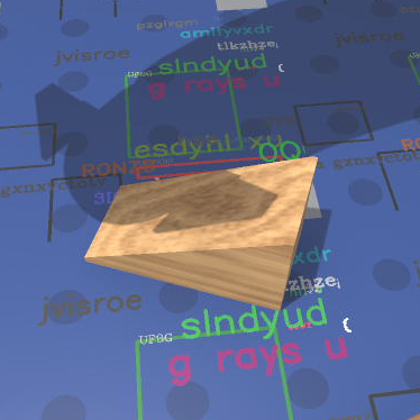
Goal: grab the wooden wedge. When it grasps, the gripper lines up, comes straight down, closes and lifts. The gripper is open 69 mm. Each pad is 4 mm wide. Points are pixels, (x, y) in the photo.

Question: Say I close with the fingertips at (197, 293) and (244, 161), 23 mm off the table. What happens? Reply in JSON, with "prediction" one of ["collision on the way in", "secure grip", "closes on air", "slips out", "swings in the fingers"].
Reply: {"prediction": "secure grip"}
